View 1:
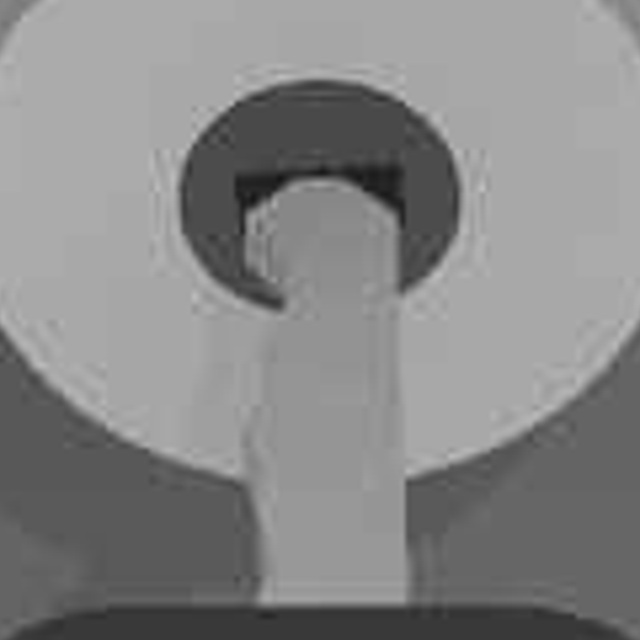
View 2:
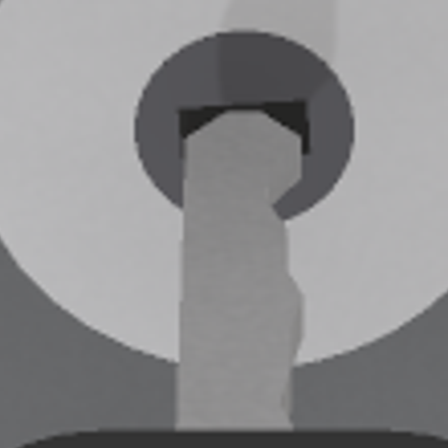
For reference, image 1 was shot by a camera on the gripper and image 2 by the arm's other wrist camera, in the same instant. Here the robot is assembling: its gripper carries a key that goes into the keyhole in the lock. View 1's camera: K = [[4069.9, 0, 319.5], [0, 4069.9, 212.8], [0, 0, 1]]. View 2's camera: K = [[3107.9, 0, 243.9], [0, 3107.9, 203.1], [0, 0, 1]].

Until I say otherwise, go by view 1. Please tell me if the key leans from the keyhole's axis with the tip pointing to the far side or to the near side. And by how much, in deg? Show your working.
If it were straight, the key would be seen about 34° from end-on
It's seen about 31° from end-on
Its back end leans 34 - 31 = 3° to the near side, so its tip points to the far side
Answer: 3 deg to the far side

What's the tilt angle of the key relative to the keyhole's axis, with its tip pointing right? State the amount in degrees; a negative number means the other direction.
0
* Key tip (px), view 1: (319, 203)
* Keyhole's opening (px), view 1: (319, 200)
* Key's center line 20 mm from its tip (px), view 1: (319, 460)
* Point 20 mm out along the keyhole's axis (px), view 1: (321, 477)
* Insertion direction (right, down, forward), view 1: [0.00, -0.56, 0.83]
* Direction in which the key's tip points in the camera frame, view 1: [0.00, -0.51, 0.86]
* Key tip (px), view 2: (244, 132)
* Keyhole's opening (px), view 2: (244, 130)
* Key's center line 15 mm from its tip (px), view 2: (244, 271)
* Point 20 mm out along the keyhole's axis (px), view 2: (243, 304)
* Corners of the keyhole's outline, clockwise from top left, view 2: (177, 108), (307, 99), (310, 153), (182, 161)
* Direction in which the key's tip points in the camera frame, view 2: [0.00, -0.51, 0.86]
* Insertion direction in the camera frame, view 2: [0.00, -0.47, 0.88]
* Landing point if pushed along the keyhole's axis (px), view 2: (244, 130)
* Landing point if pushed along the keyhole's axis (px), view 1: (319, 201)
